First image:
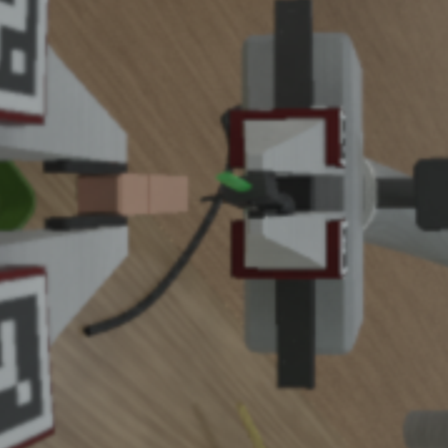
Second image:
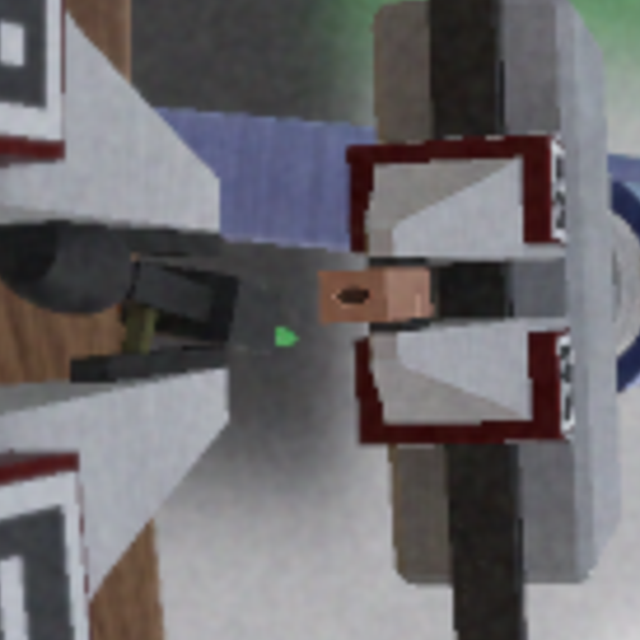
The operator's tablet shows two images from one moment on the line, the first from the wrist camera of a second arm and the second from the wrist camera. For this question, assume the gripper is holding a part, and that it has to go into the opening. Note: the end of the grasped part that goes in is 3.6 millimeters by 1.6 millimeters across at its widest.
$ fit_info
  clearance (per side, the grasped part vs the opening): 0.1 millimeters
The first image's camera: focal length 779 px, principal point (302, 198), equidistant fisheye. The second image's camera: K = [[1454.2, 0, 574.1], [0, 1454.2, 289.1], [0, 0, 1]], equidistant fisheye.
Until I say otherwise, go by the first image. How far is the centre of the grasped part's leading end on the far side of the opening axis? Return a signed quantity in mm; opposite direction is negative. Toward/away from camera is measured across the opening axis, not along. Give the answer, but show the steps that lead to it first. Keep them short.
The first image: tip at (223, 176), opening at (167, 194)
The second image: tip at (279, 336), opening at (352, 296)
Let g be the gap along the axis, d the offset away from the first image's camera, and s the offset downward in the first image
s ≈ -3.6 mm
In the first image it looks 11.8 mm out along the axis: 0.43 g - 0.9 d - 0.03 s = 11.8
In the second image it looks 7.3 mm out along the axis: 0.27 g + 0.96 d + 0.02 s = 7.3
Solving: g = 27.2 mm, d = 0.0 mm
Answer: 0.0
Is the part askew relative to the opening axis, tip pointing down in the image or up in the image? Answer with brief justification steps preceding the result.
Tip at (223, 176)
30 mm back along its center line: (264, 198)
If it were straight, that would be at (267, 178)
The difference has a component of 19.7 px down in the image
At about 4.11 px/mm, that's 19.7 / 4.11 = 4.8 mm
Its rear end leans asin(4.8 / 30) = 9° that way, so its tip points up in the image
Answer: up
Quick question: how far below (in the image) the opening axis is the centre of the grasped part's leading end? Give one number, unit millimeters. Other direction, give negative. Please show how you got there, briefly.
Tip at (223, 176), opening at (167, 194)
Gap along the axis ≈ 27.4 mm
Pushed straight in, it lands at (166, 173)
Its miss has a component of 20.5 px up in the image
Scale that way ≈ 5.73 px/mm
Offset = 20.5 / 5.73 = 3.6 mm
Answer: -3.6
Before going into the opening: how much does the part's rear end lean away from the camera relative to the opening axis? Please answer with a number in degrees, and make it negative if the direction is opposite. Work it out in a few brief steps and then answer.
Tip at (223, 176)
30 mm back along its center line: (264, 198)
If it were straight, that would be at (267, 178)
The difference has a component of 3.0 px away from the camera
At about 3.88 px/mm, that's 3.0 / 3.88 = 0.8 mm
Its rear end leans asin(0.8 / 30) = 2° that way, so its tip points towards the camera
Answer: 2
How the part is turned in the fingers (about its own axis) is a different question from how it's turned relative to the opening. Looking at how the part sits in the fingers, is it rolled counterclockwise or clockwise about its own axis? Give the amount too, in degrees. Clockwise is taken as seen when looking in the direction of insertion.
Can't tell exactly from this view: probably between 33° clockwise and 1° clockwise. A closer look or another angle would help.
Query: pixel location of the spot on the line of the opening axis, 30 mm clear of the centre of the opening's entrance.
(228, 193)
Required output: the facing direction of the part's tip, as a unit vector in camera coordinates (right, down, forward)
[-0.24, -0.15, -0.96]
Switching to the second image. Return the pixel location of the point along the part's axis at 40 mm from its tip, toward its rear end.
(87, 269)
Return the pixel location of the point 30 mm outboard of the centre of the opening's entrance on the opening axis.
(269, 300)
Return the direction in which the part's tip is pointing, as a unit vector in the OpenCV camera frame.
[0.15, 0.15, 0.98]
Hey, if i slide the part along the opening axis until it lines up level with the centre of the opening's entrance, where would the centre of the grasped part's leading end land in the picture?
(354, 327)
